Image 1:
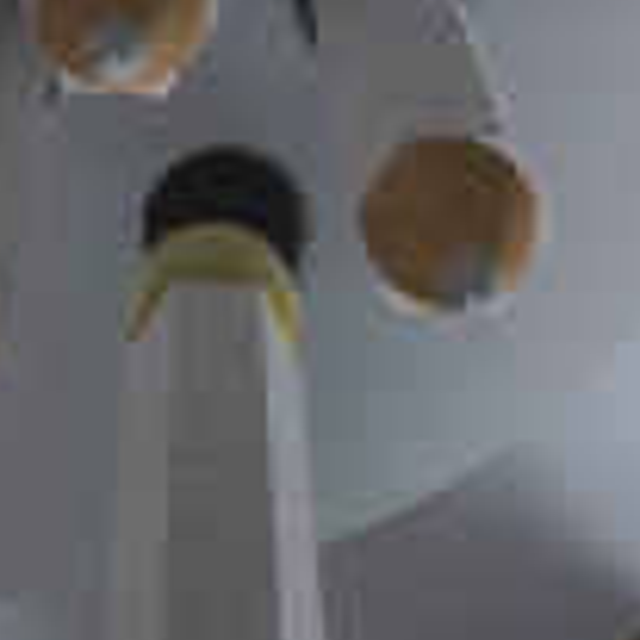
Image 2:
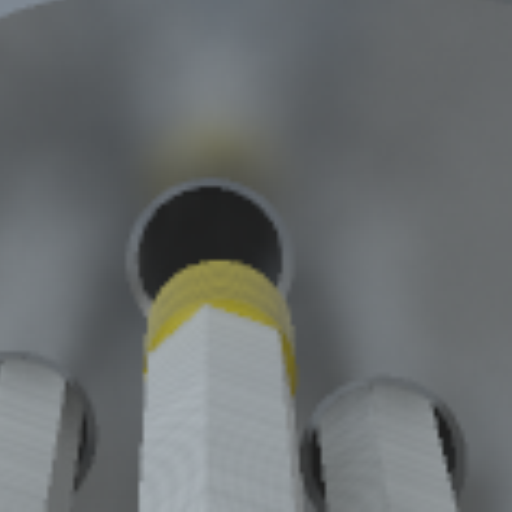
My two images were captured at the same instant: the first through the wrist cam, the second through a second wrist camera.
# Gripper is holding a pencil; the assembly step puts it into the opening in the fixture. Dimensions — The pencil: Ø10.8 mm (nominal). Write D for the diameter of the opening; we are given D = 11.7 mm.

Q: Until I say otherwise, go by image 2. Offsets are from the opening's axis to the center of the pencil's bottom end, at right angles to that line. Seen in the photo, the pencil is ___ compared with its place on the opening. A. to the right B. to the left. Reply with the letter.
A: A
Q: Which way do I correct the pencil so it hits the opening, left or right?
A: left
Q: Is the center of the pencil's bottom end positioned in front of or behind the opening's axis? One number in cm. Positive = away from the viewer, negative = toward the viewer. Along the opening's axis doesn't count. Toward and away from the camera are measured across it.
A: 0.05
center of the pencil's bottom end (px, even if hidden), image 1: (212, 300)
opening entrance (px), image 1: (222, 234)
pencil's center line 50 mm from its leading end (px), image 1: (215, 592)
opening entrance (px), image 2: (209, 262)
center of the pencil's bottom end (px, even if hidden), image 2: (219, 329)
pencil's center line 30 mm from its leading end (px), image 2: (222, 469)
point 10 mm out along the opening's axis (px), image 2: (209, 297)
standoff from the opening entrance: 1.66 cm
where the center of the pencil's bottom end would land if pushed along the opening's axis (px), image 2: (218, 268)
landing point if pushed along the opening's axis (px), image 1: (211, 229)
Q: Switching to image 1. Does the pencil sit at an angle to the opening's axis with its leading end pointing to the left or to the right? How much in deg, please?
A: 0°
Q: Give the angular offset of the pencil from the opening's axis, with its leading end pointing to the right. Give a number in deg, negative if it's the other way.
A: 0
